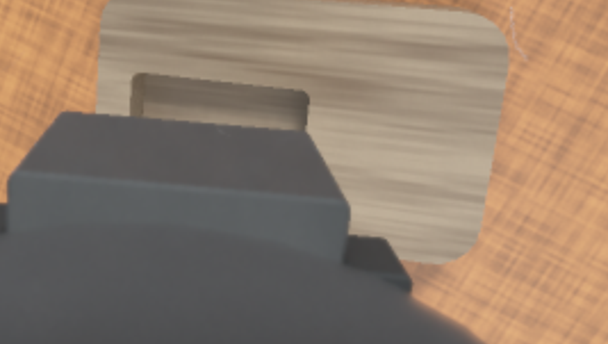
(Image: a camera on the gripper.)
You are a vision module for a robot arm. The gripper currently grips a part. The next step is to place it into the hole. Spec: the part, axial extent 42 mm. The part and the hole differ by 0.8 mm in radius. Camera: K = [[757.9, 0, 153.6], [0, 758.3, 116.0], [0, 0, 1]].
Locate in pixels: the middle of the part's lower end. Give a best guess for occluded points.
(176, 208)

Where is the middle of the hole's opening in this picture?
(213, 145)

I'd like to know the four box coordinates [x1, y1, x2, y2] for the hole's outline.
[124, 71, 310, 221]

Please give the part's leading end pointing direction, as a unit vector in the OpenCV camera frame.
[0.06, -0.23, 0.97]

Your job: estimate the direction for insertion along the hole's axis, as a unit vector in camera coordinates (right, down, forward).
[0.26, -0.20, 0.94]

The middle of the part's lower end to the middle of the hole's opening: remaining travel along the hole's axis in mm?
70.2 mm

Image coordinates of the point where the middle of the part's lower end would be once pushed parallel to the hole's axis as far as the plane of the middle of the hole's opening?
(232, 132)

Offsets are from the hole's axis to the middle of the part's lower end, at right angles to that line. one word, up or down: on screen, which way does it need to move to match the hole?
down

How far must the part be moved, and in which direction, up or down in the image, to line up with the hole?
4.5 mm down

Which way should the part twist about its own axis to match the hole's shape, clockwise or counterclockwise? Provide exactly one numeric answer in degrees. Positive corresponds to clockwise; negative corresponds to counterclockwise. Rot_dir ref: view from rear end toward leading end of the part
-1

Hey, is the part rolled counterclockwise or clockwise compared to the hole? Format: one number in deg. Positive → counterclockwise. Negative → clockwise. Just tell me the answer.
-1

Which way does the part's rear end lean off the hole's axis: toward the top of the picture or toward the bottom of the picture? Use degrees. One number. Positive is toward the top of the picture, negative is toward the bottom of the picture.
-1

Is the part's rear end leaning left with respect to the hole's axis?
no

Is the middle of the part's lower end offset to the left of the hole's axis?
no

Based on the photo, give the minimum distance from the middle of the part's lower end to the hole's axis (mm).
7.1
